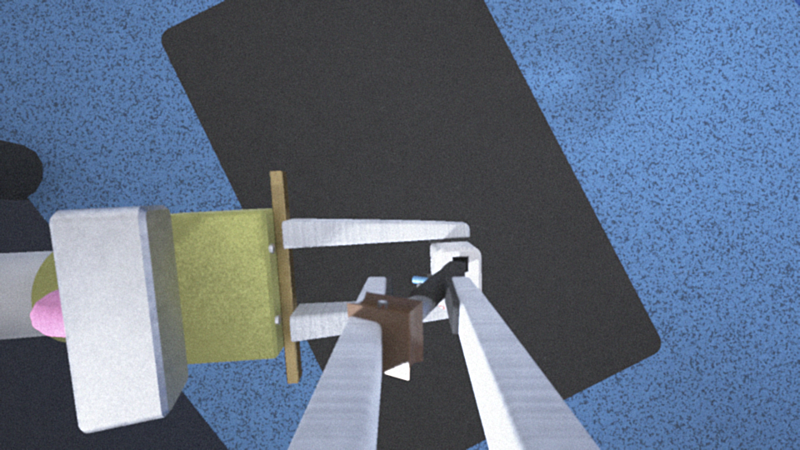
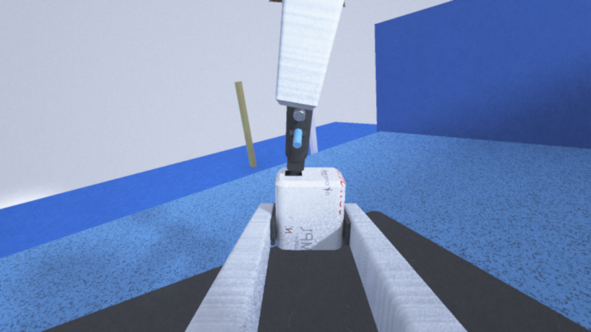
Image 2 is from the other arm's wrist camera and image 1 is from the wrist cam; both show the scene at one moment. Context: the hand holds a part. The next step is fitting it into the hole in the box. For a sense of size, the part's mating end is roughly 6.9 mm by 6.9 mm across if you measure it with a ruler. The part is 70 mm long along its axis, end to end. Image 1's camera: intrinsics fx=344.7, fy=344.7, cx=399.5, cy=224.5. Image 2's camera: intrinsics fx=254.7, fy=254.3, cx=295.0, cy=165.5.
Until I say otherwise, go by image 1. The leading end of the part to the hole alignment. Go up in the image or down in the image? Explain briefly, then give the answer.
Tip at (459, 268), hole at (460, 264)
Gap along the axis ≈ 3.2 mm
Pushed straight in, it lands at (457, 266)
Its miss has a component of 2.1 px down in the image
Scale that way ≈ 2.21 px/mm
Offset = 2.1 / 2.21 = 1.0 mm
Answer: up

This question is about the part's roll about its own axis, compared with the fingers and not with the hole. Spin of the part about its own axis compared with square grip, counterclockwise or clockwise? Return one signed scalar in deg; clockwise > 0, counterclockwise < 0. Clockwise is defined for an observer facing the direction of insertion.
-1

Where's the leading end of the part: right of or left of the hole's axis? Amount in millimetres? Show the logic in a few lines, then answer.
Tip at (459, 268), hole at (460, 264)
Gap along the axis ≈ 3.2 mm
Pushed straight in, it lands at (457, 266)
Its miss has a component of 2.5 px left
Scale that way ≈ 2.24 px/mm
Offset = 2.5 / 2.24 = 1.1 mm
Answer: left, 1.1 mm

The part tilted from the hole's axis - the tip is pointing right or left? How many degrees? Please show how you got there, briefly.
Tip at (459, 268)
50 mm back along its center line: (410, 310)
If it were straight, that would be at (487, 305)
The difference has a component of 74.4 px left
At about 3.33 px/mm, that's 74.4 / 3.33 = 22.3 mm
Its back end leans asin(22.3 / 50) = 26° that way, so its tip points right
Answer: right, 26 degrees

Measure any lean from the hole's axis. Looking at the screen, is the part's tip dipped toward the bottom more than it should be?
No

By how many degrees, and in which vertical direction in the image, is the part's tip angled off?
4° up

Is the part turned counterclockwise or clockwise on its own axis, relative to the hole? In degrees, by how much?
clockwise, 2 degrees

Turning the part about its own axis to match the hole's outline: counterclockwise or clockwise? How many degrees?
counterclockwise, 2 degrees

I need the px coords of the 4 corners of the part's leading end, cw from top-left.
(453, 261), (464, 263), (464, 274), (453, 272)

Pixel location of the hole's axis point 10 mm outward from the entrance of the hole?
(464, 269)

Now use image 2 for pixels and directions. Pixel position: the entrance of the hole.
(293, 173)

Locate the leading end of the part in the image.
(295, 166)

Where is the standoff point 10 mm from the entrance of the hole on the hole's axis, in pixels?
(293, 150)

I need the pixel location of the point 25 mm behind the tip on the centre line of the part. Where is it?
(299, 116)

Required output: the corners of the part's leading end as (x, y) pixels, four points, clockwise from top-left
(290, 162), (301, 163), (301, 171), (289, 170)

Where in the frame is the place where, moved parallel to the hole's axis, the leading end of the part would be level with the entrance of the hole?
(295, 174)
